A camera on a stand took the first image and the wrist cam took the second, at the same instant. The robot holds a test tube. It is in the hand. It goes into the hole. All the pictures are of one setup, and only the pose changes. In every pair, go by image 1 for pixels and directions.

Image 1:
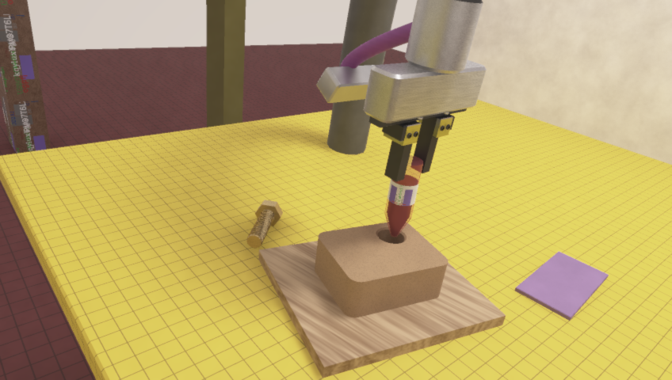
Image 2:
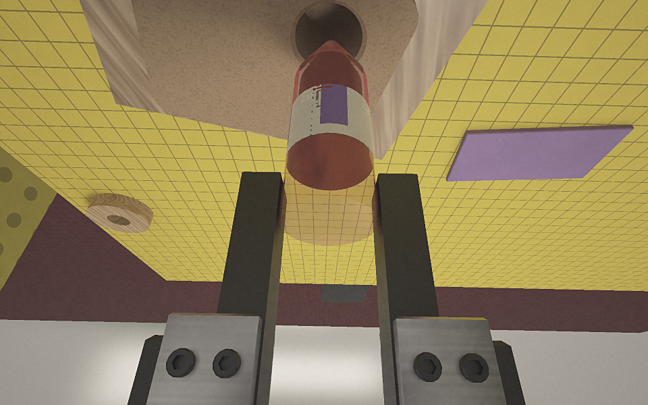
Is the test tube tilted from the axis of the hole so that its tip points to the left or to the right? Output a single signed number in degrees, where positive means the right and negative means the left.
0.0
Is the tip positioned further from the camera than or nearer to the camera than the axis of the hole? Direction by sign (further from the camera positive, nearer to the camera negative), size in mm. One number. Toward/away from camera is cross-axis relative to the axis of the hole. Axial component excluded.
-0.4
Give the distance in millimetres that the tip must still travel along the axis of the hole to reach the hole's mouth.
0.7 mm

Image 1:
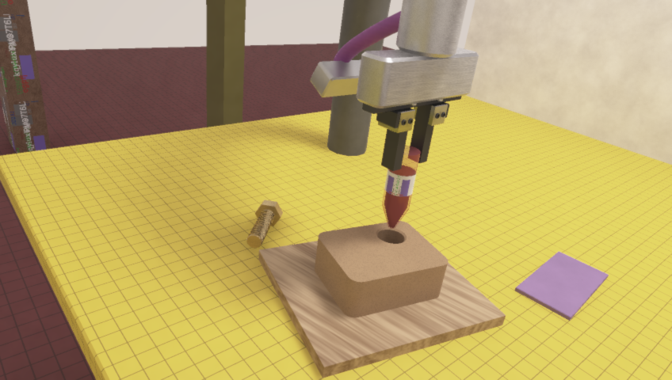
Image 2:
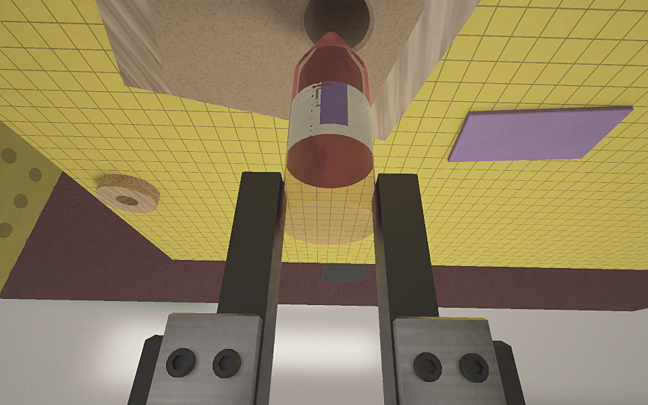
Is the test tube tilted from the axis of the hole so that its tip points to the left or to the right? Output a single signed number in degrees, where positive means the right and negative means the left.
0.4
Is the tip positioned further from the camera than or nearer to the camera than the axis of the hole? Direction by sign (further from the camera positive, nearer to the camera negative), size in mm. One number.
-1.6
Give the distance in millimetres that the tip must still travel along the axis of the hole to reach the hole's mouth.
9.5 mm

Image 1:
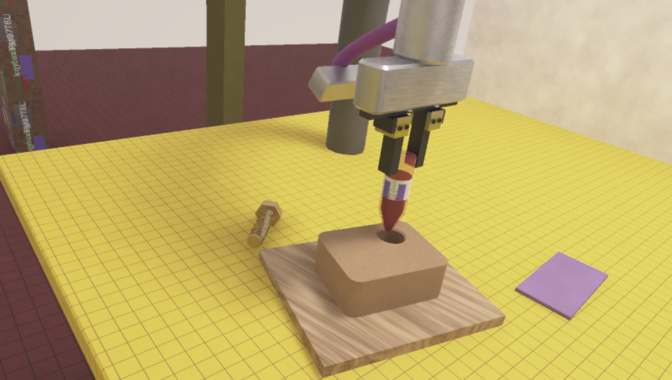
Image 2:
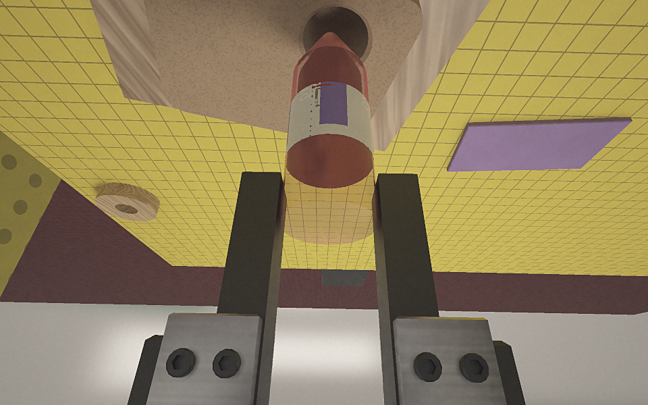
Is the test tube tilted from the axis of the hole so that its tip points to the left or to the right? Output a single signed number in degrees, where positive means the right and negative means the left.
-0.1
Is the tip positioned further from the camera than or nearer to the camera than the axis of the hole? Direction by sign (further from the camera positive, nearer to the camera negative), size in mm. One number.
0.6
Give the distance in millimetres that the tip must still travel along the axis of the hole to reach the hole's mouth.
3.7 mm
